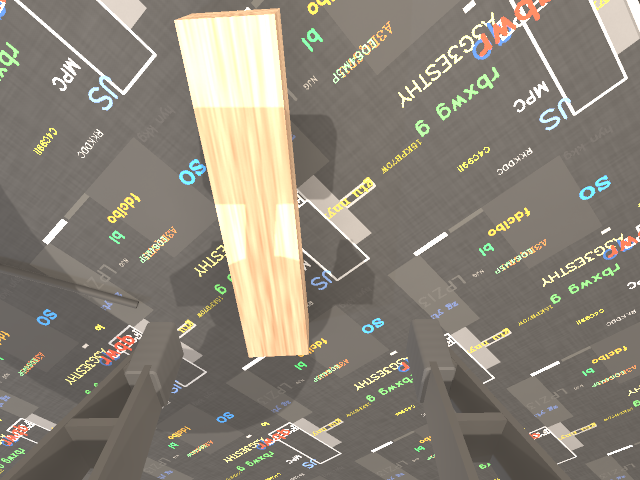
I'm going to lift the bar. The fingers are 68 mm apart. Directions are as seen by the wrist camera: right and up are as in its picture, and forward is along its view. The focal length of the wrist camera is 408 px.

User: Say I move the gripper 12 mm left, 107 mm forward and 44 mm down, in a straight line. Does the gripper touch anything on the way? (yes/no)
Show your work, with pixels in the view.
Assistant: Path of the gripper's tip: (294, 337) to (284, 371)
Height above the table: 136 mm to 71 mm
Nothing is in the way.
Answer: no

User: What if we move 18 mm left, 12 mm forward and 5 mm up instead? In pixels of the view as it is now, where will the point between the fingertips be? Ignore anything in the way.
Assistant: (241, 313)

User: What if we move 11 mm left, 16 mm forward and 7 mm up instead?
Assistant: (265, 305)

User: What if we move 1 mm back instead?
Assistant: (294, 338)

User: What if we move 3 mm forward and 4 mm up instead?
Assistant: (295, 322)

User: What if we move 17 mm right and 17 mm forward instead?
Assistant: (346, 325)

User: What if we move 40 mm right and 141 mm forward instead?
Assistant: (369, 285)

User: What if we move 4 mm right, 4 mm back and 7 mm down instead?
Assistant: (307, 365)

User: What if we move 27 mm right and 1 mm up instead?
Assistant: (386, 332)
